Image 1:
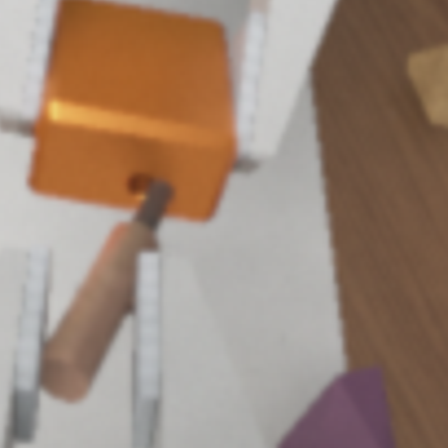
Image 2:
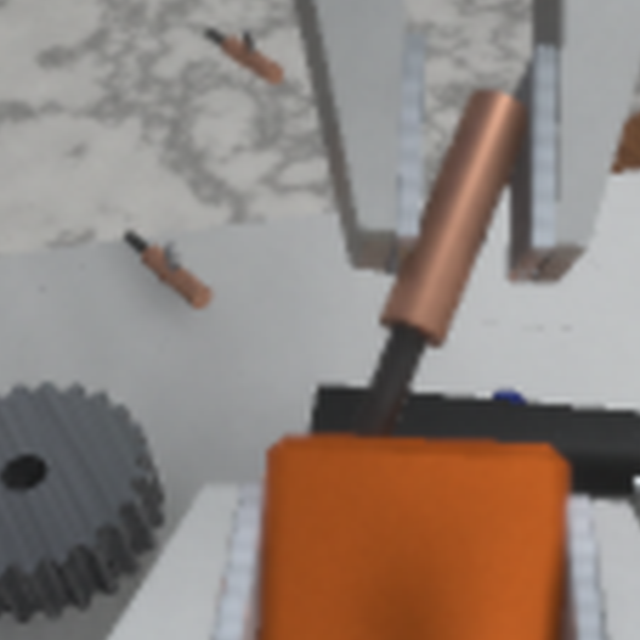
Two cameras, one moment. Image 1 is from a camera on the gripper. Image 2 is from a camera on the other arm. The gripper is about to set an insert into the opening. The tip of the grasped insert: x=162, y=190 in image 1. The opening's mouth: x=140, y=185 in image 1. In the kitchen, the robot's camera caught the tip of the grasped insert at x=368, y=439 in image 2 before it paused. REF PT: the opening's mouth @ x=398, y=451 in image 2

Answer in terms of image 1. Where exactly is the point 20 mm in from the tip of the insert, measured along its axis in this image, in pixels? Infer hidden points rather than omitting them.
x=107, y=293
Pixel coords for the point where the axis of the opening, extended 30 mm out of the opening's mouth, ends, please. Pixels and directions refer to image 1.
x=139, y=366
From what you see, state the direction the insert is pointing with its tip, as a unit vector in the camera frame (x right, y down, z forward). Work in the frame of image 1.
[0.38, -0.61, 0.70]
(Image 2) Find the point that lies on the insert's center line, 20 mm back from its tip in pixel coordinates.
x=447, y=239
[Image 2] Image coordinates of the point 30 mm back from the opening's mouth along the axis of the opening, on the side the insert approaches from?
x=412, y=130
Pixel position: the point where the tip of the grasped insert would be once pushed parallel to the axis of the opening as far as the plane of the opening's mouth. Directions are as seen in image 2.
x=367, y=449
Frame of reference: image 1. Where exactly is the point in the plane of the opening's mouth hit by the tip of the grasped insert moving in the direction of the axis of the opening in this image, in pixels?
x=162, y=186
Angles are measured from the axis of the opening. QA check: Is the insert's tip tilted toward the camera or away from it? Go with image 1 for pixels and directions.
The tip is tilted 1.9° away from the camera.
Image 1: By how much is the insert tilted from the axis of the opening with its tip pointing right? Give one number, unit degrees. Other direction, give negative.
18.7
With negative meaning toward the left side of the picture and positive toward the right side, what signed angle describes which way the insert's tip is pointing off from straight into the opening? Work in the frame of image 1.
+18.7°
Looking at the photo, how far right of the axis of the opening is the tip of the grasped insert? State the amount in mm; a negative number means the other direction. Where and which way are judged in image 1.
2.8
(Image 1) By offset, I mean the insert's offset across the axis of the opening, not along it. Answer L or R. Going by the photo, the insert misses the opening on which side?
R
